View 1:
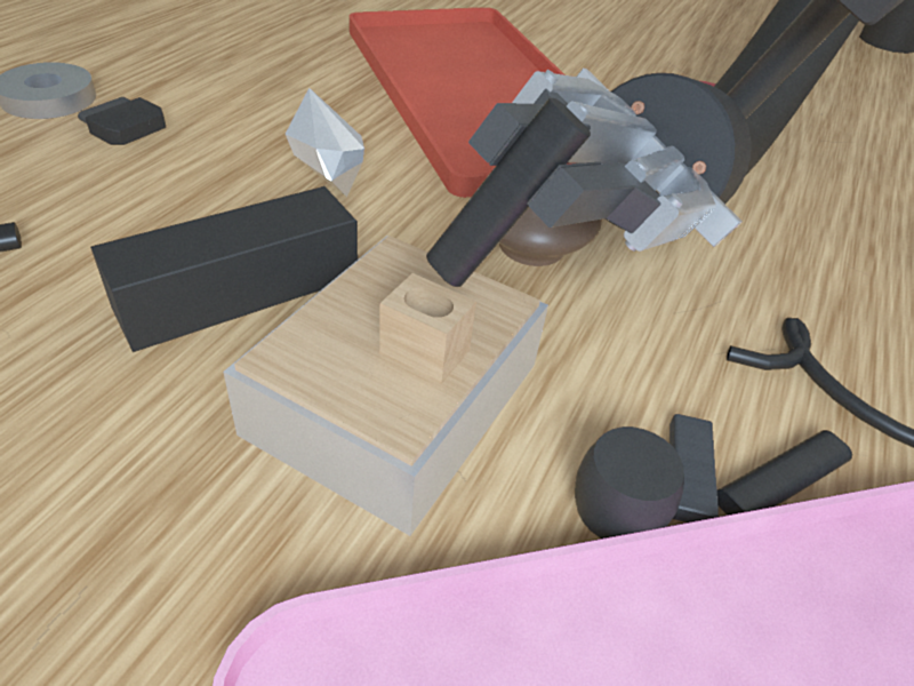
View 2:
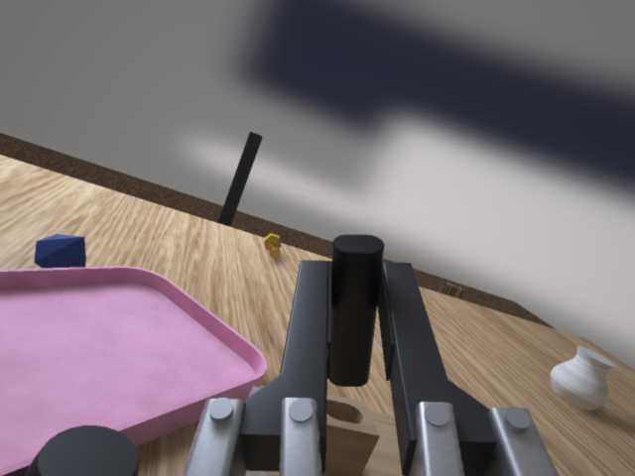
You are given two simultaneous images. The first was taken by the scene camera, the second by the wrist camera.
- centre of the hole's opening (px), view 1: (428, 302)
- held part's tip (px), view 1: (444, 270)
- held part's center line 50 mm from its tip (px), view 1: (556, 133)
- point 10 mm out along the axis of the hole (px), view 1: (430, 276)
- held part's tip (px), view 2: (348, 376)
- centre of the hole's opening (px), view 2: (342, 411)
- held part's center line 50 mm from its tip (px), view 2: (357, 259)
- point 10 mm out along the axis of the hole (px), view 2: (353, 387)
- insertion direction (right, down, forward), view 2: [-0.37, 0.91, 0.20]
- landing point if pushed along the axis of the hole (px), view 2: (333, 410)
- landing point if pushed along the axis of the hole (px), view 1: (440, 306)
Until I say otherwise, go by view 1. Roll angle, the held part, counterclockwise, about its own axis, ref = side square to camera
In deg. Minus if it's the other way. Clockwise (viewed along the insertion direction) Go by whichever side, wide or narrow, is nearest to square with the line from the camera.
-17.3
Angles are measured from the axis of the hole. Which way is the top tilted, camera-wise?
Away from the camera.
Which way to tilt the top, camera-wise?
Toward the camera.
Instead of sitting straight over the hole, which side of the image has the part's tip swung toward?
Left
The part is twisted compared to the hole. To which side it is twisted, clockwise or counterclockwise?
Clockwise
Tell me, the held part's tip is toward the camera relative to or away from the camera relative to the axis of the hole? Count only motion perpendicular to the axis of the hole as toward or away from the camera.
toward
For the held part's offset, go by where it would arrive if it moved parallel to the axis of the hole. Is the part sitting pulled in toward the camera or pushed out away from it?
Pulled in toward the camera, 1.4 mm.
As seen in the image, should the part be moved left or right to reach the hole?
Left
